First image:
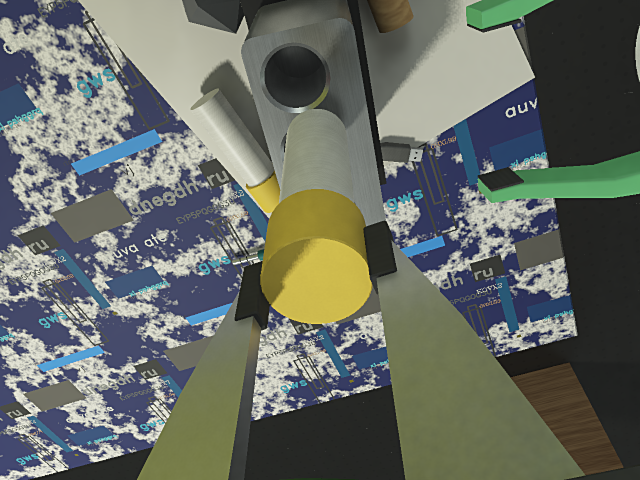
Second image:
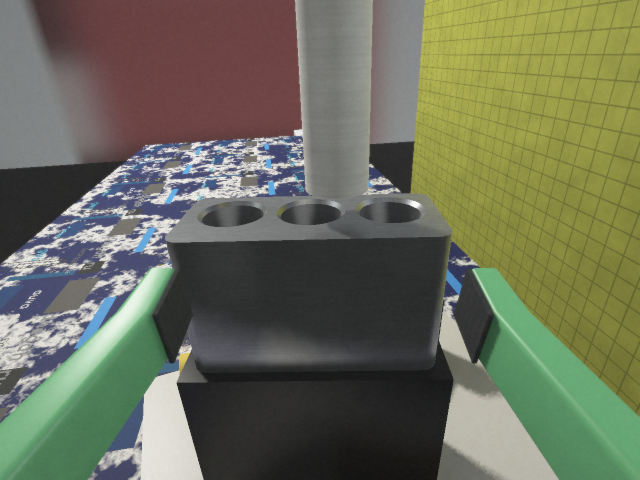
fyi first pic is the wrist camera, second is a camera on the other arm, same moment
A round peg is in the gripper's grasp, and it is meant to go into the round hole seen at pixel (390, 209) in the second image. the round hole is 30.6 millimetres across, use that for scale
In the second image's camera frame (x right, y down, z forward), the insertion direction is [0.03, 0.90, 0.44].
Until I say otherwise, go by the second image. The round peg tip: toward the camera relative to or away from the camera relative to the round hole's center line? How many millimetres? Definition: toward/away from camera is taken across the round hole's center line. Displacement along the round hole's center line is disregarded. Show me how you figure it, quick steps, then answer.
The second image: tip at [336, 187], round hole at [390, 209]
The first image: tip at [316, 137], round hole at [295, 79]
Let g be the gap along the axis, d the offset away from the second image's camera, and s the offset to the right in the second image
s ≈ -25.9 mm
In the second image it looks 9.2 mm out along the axis: 0.93 g + 0.37 d + 0.03 s = 9.2
In the first image it looks 13.8 mm across the axis (right is positive): -0.97 d - 0.25 s = 13.8
Solving: g = 13.7 mm, d = -7.6 mm
Answer: Toward, 7.6 mm
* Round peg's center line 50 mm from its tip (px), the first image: [316, 186]
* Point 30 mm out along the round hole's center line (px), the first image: [292, 100]
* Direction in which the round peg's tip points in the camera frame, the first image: [0.00, -0.57, 0.82]
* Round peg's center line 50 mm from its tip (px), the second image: [335, 72]
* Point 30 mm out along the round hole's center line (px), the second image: [393, 149]
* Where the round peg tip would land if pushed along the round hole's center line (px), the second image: [337, 214]
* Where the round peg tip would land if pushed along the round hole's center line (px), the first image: [316, 127]
